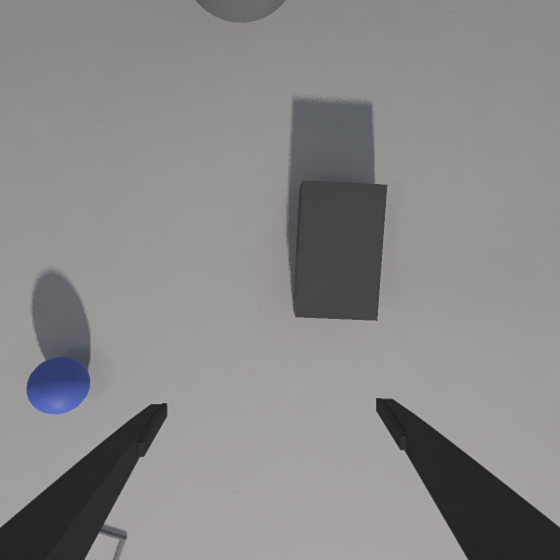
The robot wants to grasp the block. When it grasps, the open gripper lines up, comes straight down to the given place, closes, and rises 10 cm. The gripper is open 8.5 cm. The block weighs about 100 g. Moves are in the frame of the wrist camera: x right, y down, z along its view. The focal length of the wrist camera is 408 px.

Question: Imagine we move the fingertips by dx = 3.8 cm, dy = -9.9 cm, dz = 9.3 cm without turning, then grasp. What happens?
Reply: It's held firmly, and lifts cleanly.

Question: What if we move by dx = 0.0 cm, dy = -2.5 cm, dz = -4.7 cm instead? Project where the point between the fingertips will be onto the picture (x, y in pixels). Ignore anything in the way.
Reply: (269, 370)

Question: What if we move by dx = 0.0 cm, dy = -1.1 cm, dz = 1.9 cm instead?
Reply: (273, 368)

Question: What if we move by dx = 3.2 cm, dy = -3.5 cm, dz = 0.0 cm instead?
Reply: (350, 321)

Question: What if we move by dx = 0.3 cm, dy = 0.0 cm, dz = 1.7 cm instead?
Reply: (279, 394)

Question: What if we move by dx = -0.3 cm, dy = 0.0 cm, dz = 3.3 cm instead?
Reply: (267, 385)

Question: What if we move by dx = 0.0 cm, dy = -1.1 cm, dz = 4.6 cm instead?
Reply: (273, 357)

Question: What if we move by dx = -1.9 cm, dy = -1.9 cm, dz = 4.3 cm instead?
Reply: (236, 344)
